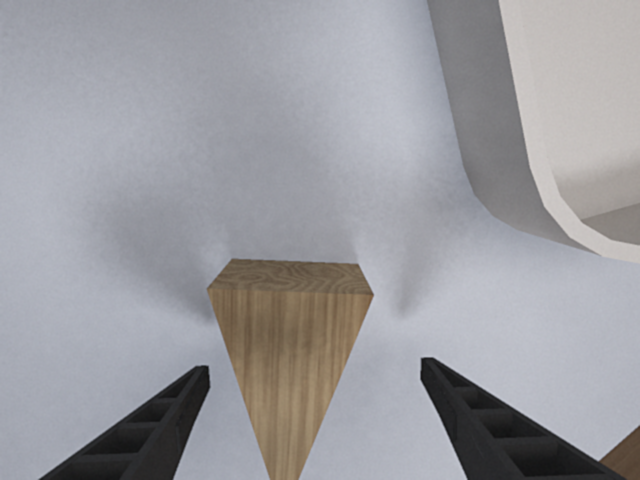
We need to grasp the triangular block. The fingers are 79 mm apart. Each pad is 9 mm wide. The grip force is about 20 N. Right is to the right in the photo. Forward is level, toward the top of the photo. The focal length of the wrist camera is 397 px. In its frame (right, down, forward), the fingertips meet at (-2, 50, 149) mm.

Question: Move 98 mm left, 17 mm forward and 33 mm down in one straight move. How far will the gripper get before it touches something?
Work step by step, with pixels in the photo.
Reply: Path of the gripper's tip: (315, 372) to (93, 302)
Height above the table: 33 mm to 1 mm
After 31 mm, a finger hits the triangular block at (348, 354).
Answer: About 31 mm

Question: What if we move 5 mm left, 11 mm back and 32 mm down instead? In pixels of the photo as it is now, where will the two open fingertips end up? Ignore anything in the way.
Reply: (218, 361) and (389, 355)

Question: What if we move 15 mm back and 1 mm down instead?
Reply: (212, 409) and (417, 402)
